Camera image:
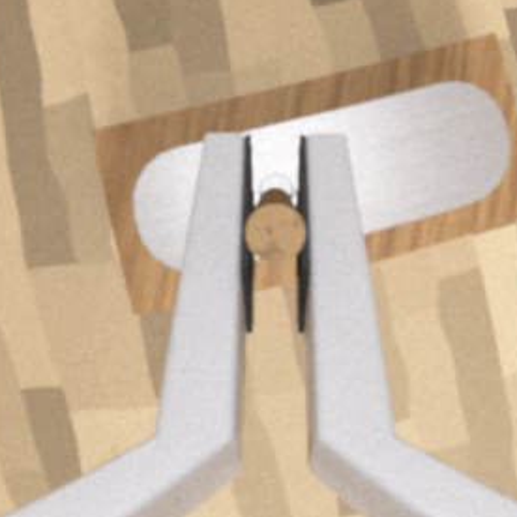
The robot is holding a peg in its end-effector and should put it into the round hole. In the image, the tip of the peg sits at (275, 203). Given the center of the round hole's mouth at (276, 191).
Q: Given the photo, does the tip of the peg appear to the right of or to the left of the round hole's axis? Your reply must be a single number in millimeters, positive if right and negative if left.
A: -0.2
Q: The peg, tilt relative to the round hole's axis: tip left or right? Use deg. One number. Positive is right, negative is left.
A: 0
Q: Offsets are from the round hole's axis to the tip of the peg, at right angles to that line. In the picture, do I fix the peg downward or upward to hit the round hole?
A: Fix it upward in the picture.
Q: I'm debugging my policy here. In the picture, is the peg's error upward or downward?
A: Downward
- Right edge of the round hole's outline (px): (292, 191)
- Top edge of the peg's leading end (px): (275, 186)
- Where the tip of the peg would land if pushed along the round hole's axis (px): (275, 198)
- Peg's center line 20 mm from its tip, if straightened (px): (275, 214)
